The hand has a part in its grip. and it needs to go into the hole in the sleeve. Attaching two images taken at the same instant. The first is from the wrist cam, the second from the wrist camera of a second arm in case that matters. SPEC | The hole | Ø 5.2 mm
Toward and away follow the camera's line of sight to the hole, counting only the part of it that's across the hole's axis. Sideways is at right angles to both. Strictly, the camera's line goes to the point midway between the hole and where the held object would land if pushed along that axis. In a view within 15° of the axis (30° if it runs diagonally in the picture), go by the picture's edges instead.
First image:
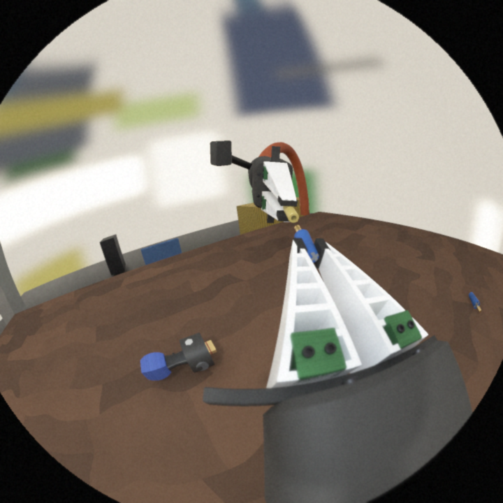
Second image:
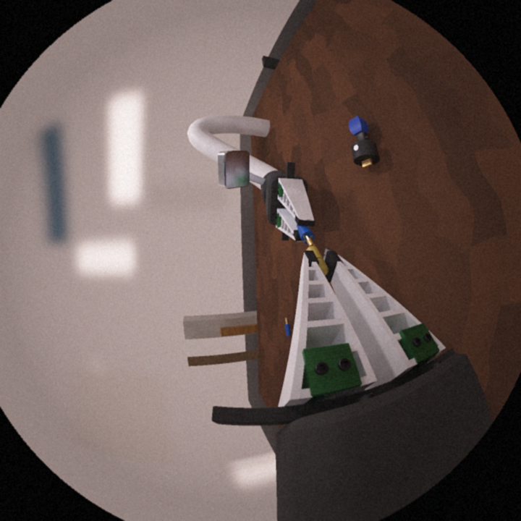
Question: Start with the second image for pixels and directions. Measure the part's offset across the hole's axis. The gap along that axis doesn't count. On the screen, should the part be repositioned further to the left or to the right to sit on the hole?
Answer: It should be repositioned further to the left.

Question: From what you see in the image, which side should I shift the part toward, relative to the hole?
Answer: The left

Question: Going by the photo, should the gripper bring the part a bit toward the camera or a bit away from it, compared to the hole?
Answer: A bit toward the camera, 3.1 mm.

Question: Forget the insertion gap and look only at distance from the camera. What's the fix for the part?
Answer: Move it toward the camera.

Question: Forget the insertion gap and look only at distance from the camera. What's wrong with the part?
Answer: Too far from the camera.
